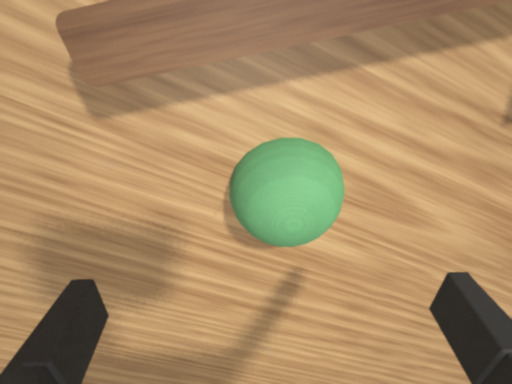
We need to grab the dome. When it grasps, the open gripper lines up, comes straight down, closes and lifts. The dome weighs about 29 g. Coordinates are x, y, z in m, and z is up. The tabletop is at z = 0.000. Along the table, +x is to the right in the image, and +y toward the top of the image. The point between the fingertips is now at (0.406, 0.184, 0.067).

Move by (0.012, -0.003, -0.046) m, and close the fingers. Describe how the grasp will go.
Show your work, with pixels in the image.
Open fingertips: (170, 212) and (408, 210)
Their height above the table: 0.021 m
Way in: clear.
The fingers overlap it by 0.008 m from their tips.
They meet a corner or a slope.
That's too steep for friction to hold.
Answer: It slips out of the fingers as they lift.

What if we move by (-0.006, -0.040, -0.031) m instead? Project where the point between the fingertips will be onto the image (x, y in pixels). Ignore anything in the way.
(251, 294)
